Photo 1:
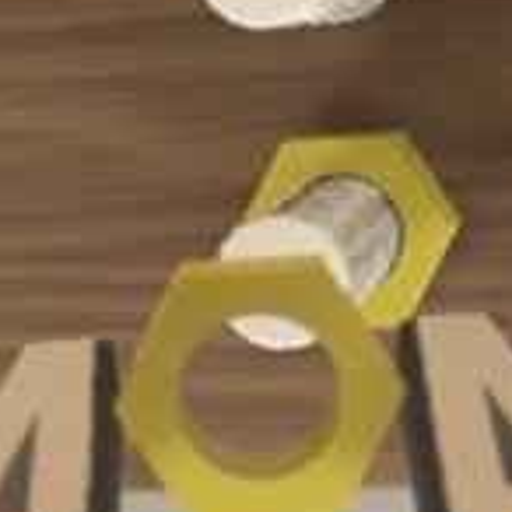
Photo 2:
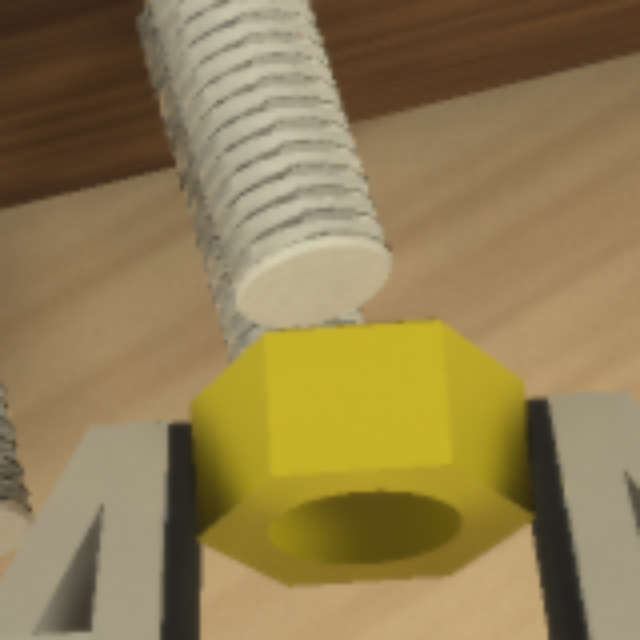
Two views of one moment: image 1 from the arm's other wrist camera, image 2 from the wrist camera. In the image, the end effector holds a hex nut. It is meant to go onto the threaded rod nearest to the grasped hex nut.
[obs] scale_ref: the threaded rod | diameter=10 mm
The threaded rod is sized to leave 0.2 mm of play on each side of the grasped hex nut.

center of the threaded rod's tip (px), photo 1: (280, 281)
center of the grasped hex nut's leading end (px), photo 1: (258, 376)
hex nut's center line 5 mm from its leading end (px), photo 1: (258, 389)
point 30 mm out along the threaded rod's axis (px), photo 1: (183, 354)
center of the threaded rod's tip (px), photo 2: (315, 287)
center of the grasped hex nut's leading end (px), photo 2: (356, 386)
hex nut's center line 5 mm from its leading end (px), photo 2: (361, 469)
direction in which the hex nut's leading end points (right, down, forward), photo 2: [-0.05, -0.90, 0.43]
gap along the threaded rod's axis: 9.4 mm
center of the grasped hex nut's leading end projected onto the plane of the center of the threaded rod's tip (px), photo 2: (313, 244)
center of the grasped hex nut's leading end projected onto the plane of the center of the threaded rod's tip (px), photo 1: (283, 352)

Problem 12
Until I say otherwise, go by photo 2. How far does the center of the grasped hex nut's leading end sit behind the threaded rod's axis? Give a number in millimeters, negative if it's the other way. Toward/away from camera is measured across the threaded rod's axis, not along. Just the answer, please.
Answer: -5.1

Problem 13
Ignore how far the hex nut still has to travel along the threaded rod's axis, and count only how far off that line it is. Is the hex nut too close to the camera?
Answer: Yes.

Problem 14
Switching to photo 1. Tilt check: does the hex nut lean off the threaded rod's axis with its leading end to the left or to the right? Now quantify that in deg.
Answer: 12° left
